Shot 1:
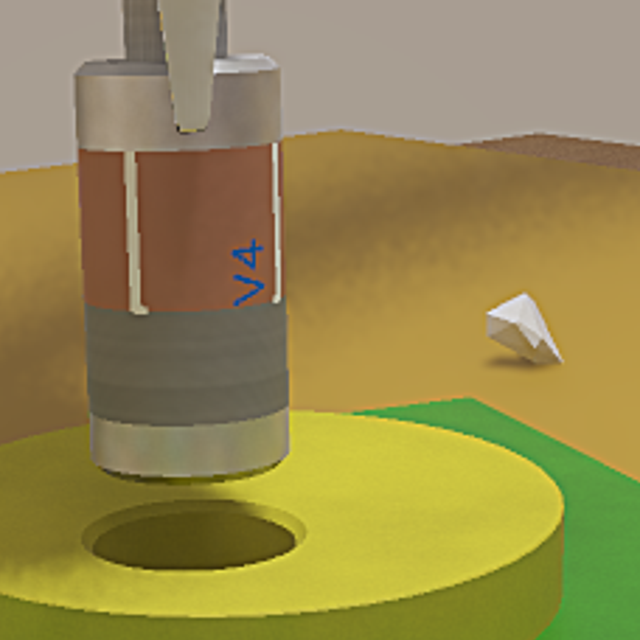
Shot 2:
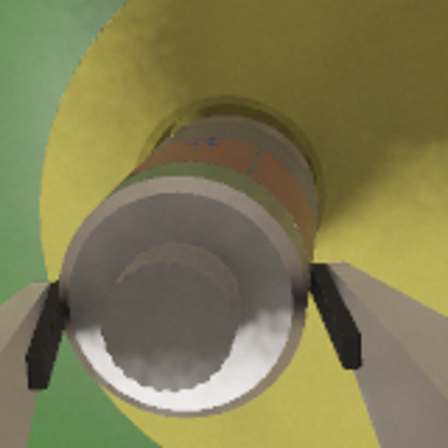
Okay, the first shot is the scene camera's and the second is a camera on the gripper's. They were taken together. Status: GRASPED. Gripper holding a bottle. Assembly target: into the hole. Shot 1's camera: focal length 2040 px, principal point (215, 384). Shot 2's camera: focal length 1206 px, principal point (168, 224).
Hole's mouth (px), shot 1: (194, 533)
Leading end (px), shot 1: (190, 463)
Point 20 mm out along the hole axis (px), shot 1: (190, 428)
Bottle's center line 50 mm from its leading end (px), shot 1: (181, 189)
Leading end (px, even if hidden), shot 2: (228, 204)
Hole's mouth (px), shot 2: (227, 193)
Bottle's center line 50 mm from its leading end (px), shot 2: (198, 264)
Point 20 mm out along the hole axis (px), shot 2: (211, 212)
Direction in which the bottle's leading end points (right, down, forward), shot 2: [0.14, -0.21, 0.97]
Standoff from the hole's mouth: 12.7 mm
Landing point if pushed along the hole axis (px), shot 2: (237, 192)
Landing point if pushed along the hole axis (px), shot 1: (193, 529)

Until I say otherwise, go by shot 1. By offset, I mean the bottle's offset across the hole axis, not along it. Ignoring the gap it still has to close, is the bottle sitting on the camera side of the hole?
No

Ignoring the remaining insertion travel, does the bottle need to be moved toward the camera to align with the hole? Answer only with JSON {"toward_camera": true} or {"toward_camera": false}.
{"toward_camera": true}

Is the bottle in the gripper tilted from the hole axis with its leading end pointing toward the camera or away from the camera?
Toward

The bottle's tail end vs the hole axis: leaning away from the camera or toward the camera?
Away
